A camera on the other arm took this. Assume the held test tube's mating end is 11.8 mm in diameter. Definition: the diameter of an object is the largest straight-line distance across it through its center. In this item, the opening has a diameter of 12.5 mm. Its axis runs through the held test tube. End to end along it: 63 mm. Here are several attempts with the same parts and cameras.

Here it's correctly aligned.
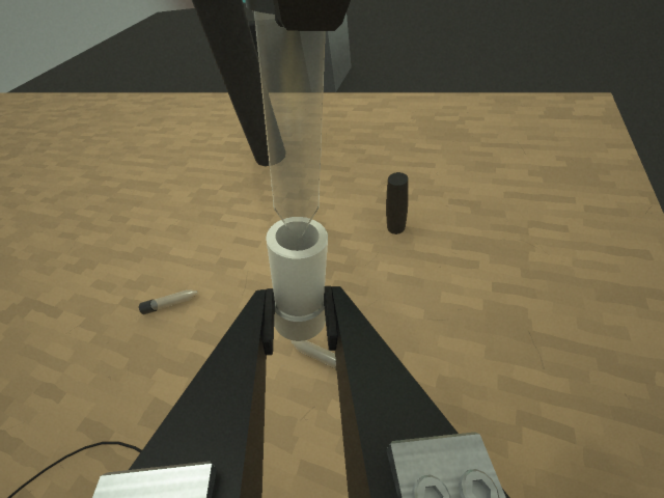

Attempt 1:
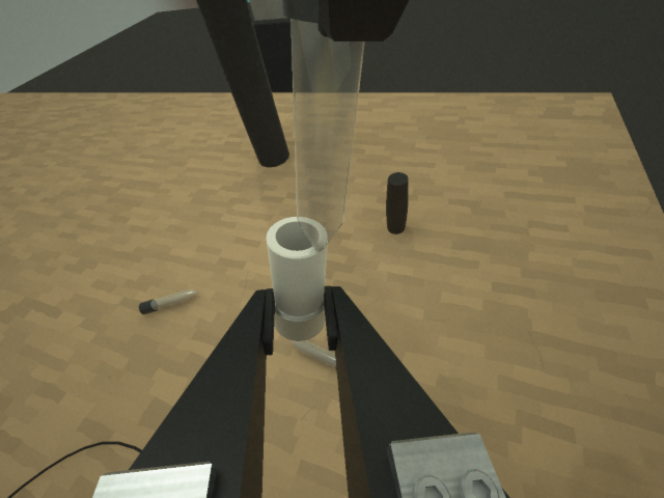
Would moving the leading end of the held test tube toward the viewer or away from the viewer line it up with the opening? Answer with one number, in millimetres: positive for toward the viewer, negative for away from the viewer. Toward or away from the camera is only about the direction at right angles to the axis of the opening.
-5

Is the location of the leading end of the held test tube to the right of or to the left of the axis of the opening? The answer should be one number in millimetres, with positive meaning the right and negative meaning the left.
6

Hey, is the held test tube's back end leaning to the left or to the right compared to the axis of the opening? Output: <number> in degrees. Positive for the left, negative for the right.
0

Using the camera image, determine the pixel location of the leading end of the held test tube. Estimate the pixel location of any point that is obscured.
[319, 247]

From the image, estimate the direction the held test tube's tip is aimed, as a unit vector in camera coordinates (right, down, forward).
[-0.06, 0.70, 0.71]

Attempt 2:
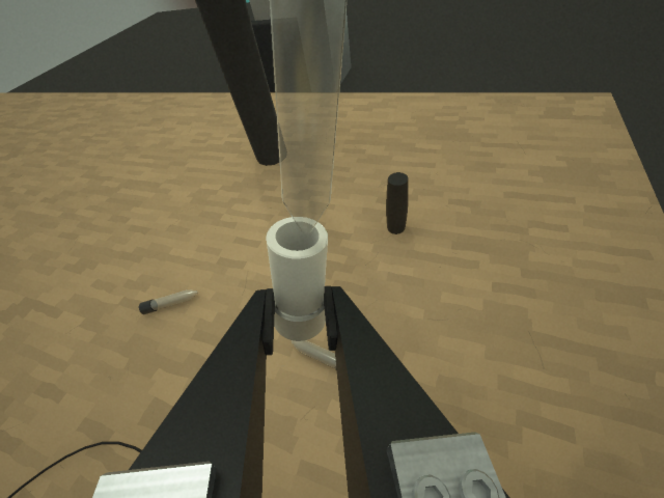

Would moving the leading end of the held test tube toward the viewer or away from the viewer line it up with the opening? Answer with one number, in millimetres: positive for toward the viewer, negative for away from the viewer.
-3

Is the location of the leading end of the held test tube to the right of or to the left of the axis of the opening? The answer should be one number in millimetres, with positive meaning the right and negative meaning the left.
2

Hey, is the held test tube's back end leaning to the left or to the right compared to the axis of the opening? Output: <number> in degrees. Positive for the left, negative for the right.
-1

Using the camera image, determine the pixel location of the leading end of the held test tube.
[306, 230]

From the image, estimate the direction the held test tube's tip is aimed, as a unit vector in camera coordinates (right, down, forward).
[-0.07, 0.70, 0.71]

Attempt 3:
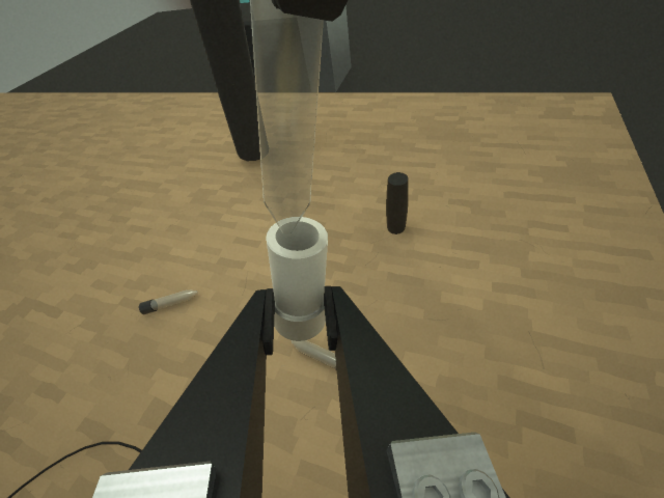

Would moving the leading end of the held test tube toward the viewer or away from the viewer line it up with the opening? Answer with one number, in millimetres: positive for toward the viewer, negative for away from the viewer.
0

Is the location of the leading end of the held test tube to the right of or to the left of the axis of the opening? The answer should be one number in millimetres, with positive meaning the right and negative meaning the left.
-3

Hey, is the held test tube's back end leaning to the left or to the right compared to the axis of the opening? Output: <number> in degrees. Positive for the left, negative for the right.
-3

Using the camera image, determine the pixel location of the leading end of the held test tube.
[287, 231]

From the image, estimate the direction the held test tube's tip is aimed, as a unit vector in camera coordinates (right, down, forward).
[-0.11, 0.70, 0.71]

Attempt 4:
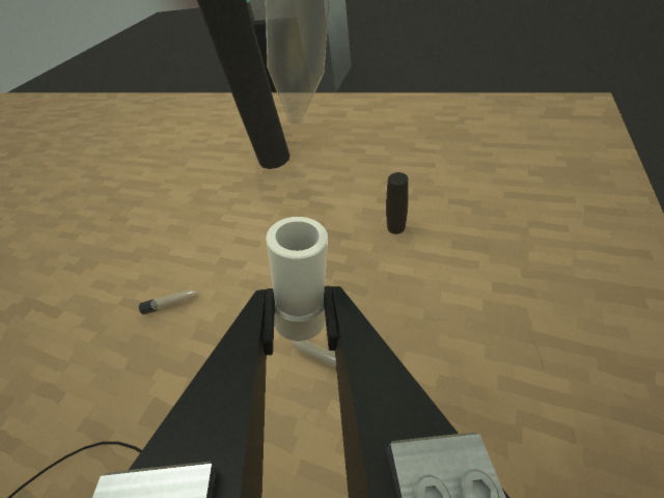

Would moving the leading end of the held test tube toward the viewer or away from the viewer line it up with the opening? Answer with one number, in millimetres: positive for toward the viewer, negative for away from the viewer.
8

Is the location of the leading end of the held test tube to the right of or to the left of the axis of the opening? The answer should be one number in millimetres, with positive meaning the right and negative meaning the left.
0

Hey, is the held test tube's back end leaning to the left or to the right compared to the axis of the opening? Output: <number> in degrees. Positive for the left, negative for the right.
-3

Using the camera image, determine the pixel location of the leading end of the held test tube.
[294, 121]

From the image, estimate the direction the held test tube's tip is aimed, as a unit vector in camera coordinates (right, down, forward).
[-0.11, 0.74, 0.67]

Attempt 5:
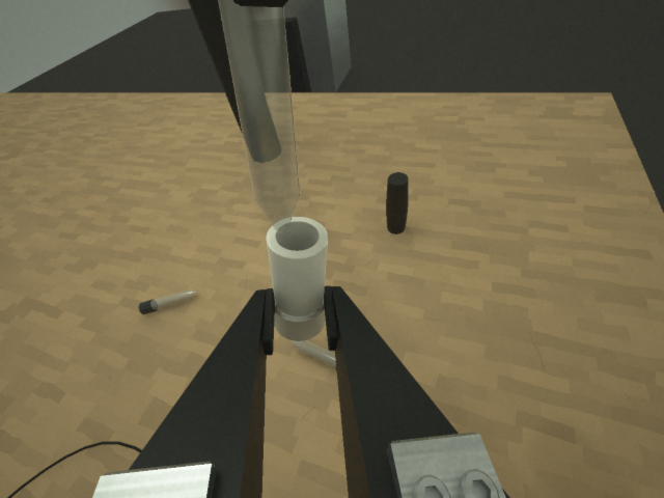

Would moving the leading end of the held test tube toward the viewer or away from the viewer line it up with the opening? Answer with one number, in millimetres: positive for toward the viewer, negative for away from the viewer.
-1

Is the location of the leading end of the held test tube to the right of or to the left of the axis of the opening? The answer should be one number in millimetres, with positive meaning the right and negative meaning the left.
-4

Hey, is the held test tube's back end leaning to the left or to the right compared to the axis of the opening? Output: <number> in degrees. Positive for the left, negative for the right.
3

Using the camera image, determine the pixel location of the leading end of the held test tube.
[282, 230]

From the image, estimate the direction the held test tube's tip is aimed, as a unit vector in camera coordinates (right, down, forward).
[0.03, 0.85, 0.53]

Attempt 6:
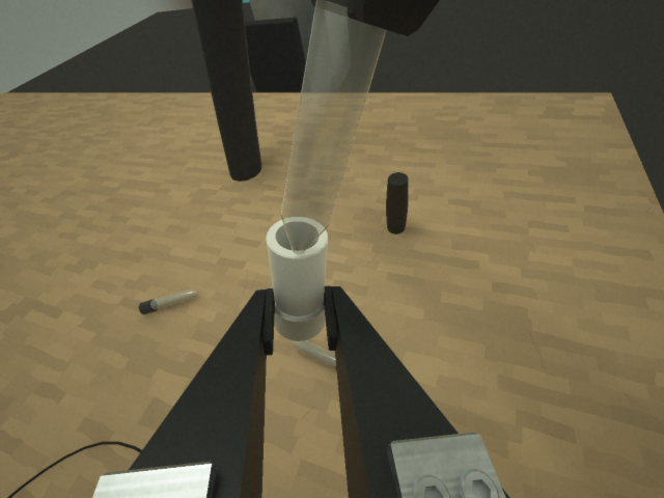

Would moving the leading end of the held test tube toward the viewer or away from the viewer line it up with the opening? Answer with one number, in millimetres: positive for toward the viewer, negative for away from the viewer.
-8

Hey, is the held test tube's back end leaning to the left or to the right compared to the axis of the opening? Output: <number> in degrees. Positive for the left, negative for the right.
-11

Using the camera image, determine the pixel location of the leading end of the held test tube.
[297, 250]

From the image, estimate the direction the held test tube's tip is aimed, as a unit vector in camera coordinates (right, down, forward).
[-0.24, 0.75, 0.61]

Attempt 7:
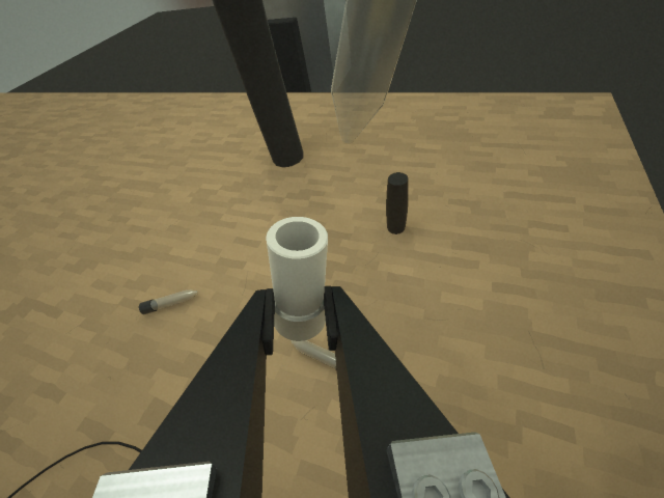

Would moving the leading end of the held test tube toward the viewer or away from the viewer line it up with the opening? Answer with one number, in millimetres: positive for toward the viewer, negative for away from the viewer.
7

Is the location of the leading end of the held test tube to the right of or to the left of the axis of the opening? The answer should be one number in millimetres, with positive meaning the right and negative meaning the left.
12

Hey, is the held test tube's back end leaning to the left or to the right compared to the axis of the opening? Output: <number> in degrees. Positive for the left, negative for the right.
-7

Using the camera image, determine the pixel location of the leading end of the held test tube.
[347, 140]

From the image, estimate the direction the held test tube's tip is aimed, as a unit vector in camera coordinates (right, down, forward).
[-0.18, 0.61, 0.77]
